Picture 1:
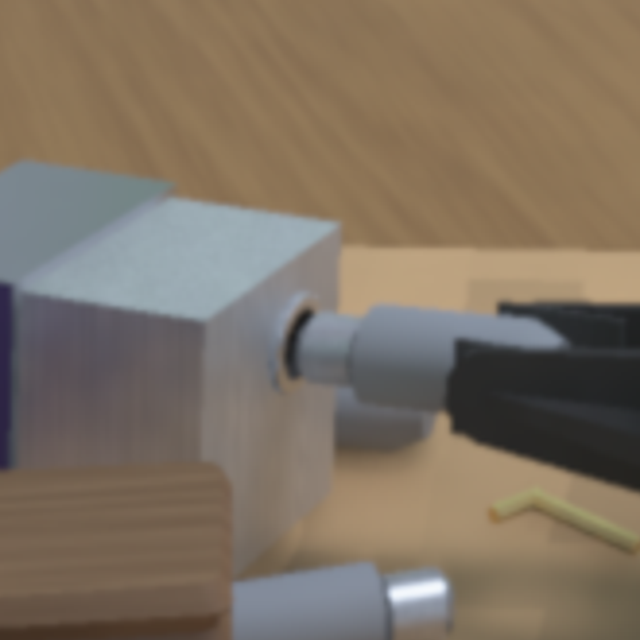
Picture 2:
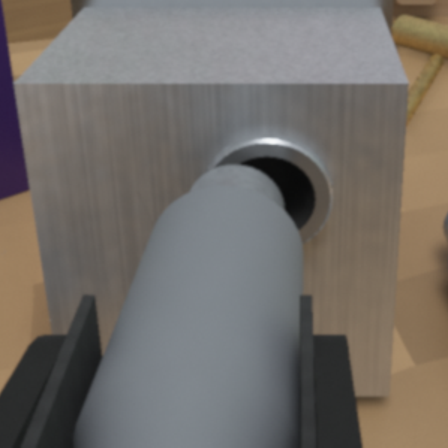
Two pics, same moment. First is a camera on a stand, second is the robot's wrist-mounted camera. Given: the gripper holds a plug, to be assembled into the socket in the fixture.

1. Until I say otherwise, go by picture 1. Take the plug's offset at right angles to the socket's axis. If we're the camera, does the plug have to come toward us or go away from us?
away from us
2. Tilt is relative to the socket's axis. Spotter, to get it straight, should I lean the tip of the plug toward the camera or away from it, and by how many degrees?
Toward the camera, 2°
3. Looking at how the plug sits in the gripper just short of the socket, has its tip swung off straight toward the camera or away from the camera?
Its tip has swung 2° away from the camera.
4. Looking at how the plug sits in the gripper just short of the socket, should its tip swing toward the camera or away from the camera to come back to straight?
Its tip should swing 2° toward the camera.
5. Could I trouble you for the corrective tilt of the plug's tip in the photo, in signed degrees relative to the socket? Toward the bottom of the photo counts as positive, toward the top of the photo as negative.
-3°
